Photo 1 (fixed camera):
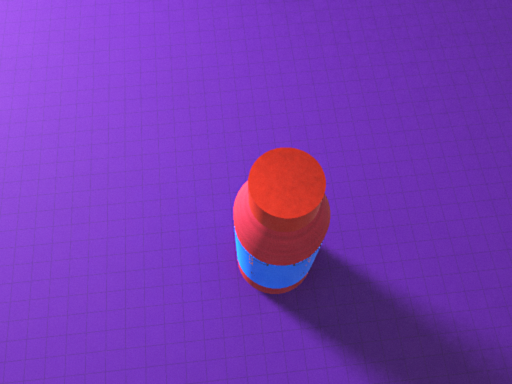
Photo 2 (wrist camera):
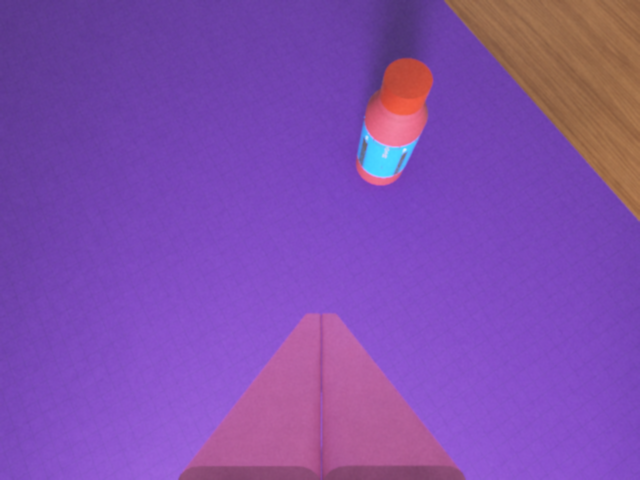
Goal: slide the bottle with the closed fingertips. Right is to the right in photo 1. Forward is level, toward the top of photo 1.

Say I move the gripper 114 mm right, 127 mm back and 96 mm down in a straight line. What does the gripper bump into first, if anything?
The bottle
